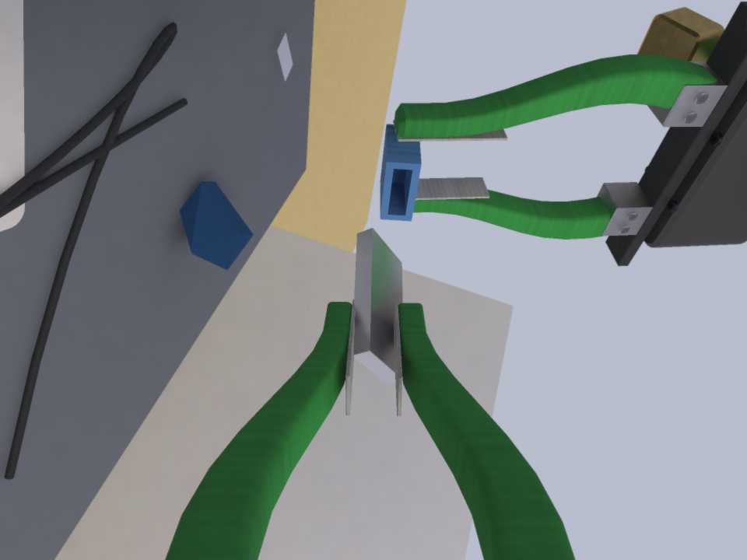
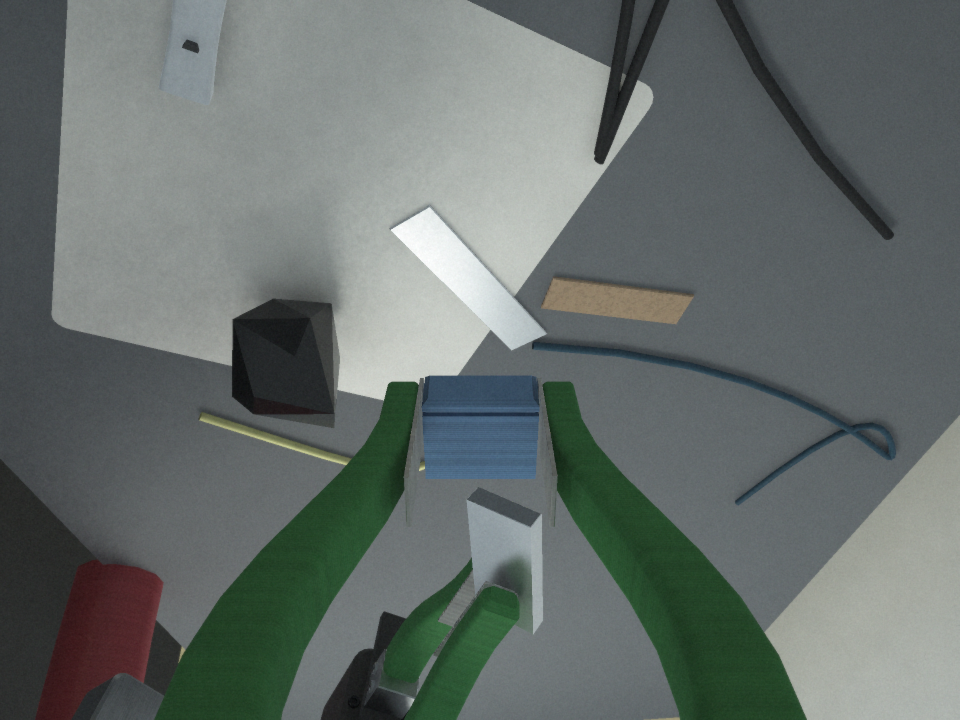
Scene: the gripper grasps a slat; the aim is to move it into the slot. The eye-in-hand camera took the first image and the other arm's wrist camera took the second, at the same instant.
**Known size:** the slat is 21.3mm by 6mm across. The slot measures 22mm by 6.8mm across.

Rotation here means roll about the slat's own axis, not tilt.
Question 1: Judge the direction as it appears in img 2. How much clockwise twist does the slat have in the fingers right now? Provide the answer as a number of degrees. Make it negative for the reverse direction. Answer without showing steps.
+30.1
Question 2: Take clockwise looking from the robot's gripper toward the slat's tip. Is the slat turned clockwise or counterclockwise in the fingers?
Counterclockwise
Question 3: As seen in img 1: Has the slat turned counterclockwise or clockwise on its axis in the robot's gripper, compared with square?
Counterclockwise
